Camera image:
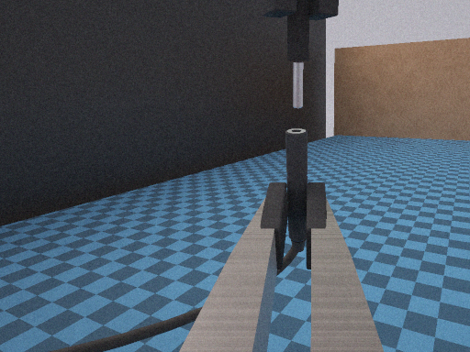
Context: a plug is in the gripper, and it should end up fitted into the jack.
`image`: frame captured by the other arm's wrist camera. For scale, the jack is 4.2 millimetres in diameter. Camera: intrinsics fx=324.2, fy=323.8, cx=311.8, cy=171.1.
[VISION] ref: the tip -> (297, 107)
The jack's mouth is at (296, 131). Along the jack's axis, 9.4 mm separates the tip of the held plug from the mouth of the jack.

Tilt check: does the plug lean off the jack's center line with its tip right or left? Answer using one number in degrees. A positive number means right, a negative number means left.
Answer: -1
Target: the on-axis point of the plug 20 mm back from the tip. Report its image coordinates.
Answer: (298, 55)
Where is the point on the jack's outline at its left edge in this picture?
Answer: (291, 131)
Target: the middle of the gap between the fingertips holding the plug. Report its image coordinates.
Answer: (299, 16)
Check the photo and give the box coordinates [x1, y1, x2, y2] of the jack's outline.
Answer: [291, 129, 301, 132]
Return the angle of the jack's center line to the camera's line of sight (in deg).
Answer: 76
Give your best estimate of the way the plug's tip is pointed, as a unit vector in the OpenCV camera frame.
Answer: [-0.02, 0.95, 0.33]
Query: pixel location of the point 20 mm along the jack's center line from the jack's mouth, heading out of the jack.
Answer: (295, 81)
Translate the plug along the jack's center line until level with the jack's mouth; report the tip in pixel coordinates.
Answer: (298, 130)
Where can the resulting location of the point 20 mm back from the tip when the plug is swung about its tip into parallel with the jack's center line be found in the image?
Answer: (296, 55)
